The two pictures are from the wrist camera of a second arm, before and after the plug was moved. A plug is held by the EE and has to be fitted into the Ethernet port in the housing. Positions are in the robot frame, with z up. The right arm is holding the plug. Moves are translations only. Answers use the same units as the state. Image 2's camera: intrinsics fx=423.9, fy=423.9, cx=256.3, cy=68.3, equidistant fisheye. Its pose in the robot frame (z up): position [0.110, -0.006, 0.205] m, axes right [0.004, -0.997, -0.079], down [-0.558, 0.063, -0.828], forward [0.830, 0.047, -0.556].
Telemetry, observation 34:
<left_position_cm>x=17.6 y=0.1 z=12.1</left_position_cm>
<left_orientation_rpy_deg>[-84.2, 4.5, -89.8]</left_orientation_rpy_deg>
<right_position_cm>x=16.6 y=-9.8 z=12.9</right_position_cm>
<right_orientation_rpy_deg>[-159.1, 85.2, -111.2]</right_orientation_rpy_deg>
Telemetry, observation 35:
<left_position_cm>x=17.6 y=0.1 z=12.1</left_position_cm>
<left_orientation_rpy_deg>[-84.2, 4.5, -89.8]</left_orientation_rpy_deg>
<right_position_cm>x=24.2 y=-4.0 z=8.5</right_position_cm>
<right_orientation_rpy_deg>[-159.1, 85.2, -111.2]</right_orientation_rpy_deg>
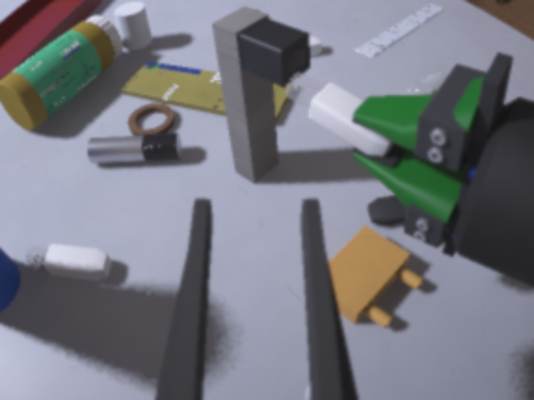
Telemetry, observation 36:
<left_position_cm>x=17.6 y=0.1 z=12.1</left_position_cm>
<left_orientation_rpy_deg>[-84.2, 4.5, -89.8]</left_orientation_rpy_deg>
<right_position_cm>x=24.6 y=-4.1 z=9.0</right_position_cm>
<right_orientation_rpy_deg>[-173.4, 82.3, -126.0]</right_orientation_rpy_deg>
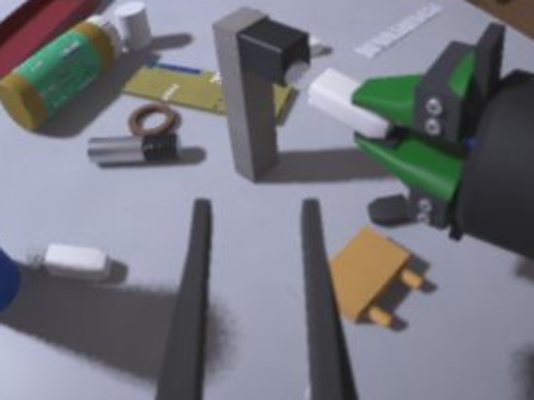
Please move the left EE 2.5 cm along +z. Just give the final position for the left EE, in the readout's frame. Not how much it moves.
x=17.6 y=0.1 z=14.6
